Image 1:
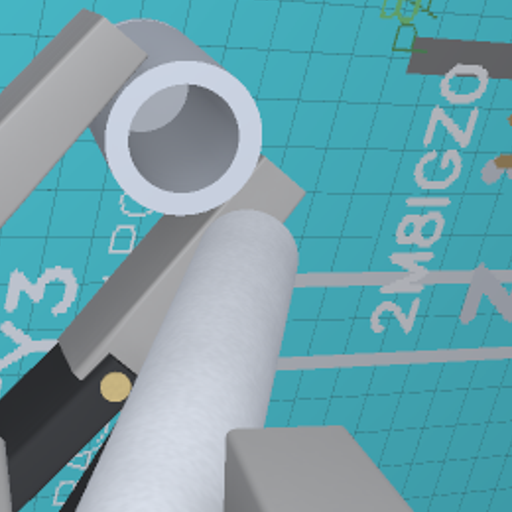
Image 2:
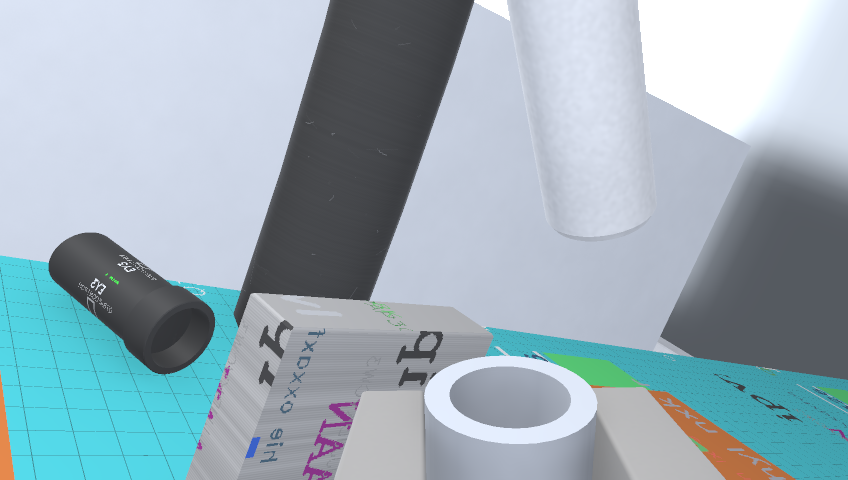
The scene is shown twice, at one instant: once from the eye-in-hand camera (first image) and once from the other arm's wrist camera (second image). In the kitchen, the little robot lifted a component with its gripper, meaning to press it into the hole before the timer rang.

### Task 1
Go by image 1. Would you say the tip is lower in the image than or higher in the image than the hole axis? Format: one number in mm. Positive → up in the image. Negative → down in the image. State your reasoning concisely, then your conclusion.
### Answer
Tip at (248,255), hole at (183,139)
Gap along the axis ≈ 26.1 mm
Pushed straight in, it lands at (210,203)
Its miss has a component of 64.2 px down in the image
Scale that way ≈ 6.69 px/mm
Offset = 64.2 / 6.69 = 9.6 mm
=> -9.6
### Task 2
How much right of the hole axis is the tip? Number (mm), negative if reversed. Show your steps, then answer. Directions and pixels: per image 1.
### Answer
Tip at (248,255), hole at (183,139)
Gap along the axis ≈ 26.1 mm
Pushed straight in, it lands at (210,203)
Its miss has a component of 29.1 px right
Scale that way ≈ 6.84 px/mm
Offset = 29.1 / 6.84 = 4.3 mm
=> +4.3
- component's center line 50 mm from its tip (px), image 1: (199,403)
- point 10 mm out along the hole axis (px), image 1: (195,154)
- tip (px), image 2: (600,215)
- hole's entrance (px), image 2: (509,394)
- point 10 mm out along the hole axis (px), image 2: (511,326)
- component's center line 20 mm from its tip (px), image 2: (577,49)
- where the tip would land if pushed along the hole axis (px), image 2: (588,411)
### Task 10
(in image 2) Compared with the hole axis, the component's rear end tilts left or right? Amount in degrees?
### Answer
left, 11°
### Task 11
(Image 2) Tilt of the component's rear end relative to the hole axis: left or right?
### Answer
left
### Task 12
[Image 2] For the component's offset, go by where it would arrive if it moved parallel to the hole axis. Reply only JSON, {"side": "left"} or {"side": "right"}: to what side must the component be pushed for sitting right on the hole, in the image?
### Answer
{"side": "left"}
